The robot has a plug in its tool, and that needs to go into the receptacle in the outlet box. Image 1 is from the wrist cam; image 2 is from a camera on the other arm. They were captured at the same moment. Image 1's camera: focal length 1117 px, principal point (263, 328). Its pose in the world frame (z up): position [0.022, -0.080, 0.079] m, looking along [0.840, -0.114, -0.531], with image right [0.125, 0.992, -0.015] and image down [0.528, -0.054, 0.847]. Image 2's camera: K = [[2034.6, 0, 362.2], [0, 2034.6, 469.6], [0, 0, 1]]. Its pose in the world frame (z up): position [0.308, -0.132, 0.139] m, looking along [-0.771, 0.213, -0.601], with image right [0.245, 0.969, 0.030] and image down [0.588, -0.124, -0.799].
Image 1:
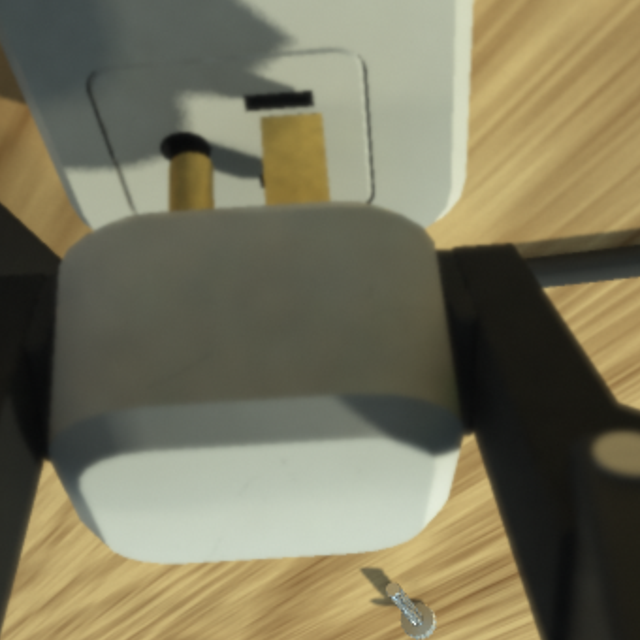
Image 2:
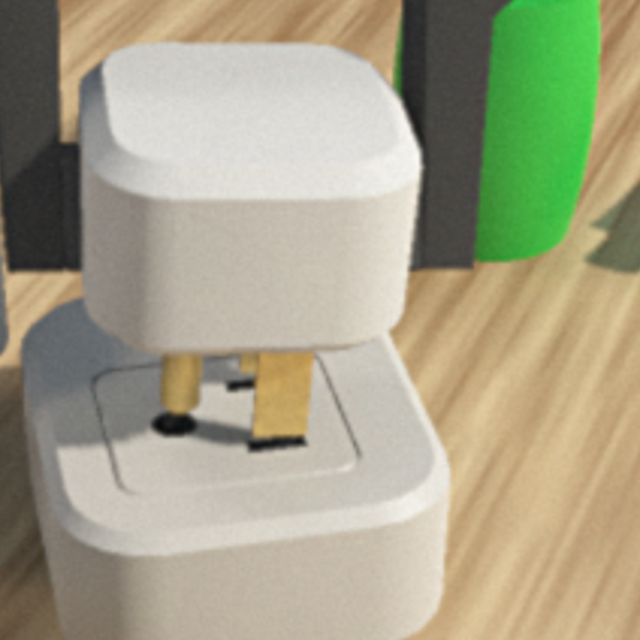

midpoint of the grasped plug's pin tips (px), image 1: (245, 159)
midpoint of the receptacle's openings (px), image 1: (238, 145)
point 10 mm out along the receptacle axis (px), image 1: (236, 218)
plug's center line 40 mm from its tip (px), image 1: (261, 508)
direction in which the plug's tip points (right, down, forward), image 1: [-0.05, -0.86, 0.51]
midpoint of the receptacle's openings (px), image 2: (223, 418)
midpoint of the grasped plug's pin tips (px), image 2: (229, 402)
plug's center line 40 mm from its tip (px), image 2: (248, 100)
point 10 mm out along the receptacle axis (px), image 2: (222, 348)
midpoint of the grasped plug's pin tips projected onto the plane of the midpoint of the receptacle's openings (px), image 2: (229, 417)
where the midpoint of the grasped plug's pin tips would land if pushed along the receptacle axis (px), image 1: (245, 144)
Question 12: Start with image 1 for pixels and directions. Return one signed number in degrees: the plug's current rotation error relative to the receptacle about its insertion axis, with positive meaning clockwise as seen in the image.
5
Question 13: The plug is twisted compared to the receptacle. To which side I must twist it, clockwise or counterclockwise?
Counterclockwise
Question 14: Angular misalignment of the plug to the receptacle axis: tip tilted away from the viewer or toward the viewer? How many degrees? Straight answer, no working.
toward, 1°
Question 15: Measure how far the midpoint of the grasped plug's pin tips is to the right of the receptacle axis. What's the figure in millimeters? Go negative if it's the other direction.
1
